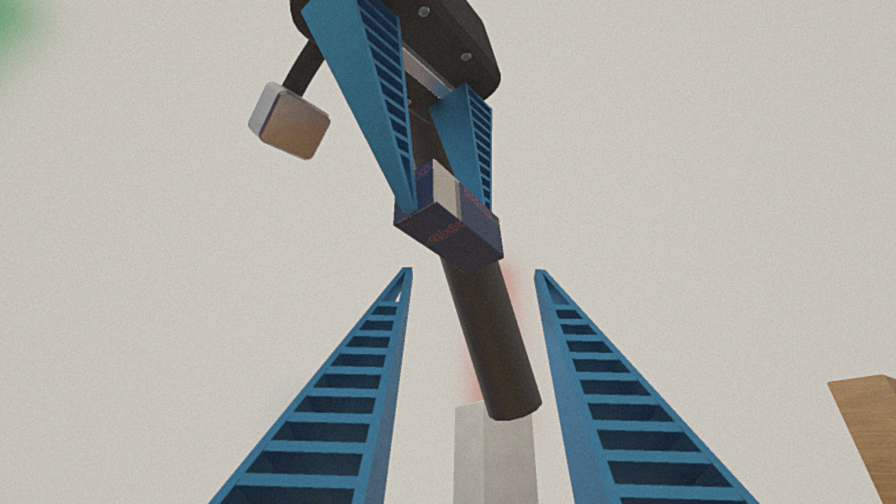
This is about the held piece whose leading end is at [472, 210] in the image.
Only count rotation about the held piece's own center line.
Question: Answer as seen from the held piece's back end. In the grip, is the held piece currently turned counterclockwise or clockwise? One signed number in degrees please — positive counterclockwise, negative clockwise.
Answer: 17

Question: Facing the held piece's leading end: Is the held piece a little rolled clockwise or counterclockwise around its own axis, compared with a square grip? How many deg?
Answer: Clockwise, 17°

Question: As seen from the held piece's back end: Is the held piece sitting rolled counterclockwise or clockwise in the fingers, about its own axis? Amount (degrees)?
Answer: Counterclockwise, 17°
